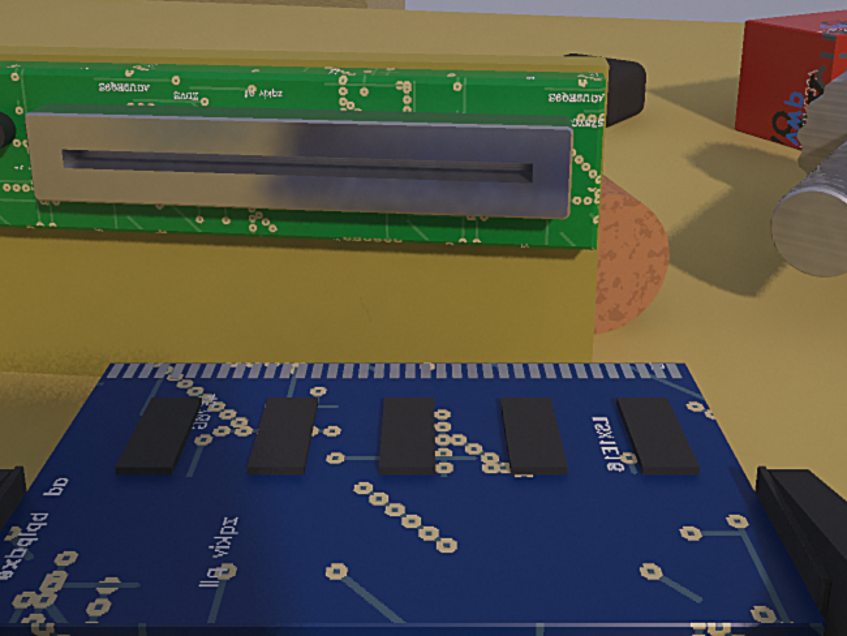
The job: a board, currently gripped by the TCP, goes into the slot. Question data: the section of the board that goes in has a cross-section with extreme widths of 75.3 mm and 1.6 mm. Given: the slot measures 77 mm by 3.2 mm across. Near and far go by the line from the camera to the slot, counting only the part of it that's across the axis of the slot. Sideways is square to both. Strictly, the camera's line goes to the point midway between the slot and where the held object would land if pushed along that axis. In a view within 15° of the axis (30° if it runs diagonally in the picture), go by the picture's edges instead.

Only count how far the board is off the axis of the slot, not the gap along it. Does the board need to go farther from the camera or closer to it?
Closer to the camera, by 7 mm.
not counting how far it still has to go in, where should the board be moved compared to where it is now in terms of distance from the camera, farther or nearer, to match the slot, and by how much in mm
nearer, 7 mm
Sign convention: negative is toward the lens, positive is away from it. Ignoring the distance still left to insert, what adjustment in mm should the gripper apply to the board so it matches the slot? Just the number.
-7
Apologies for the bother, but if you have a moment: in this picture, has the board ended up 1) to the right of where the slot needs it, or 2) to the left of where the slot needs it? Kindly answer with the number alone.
1
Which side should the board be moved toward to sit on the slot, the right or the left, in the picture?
left
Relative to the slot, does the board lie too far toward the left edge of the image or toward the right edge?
It lies too far toward the right edge.
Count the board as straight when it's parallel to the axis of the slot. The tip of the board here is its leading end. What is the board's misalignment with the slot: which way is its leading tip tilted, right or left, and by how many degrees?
Left, 5 degrees
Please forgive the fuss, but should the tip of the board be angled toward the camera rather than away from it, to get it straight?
Yes
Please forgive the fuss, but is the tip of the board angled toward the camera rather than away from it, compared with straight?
No
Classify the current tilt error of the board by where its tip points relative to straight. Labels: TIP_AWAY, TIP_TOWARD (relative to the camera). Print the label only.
TIP_AWAY
